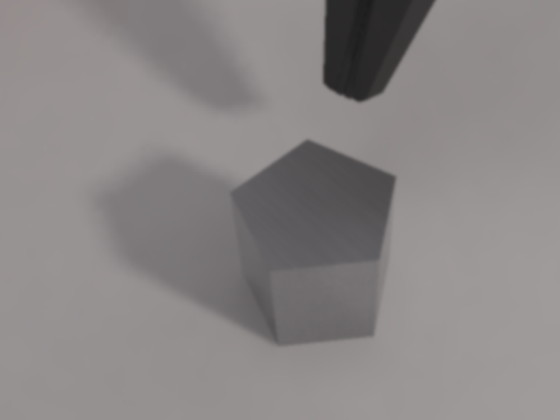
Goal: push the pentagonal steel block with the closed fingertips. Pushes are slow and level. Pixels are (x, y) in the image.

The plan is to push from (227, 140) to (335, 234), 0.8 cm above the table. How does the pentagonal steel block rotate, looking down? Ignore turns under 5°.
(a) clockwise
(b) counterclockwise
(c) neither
a
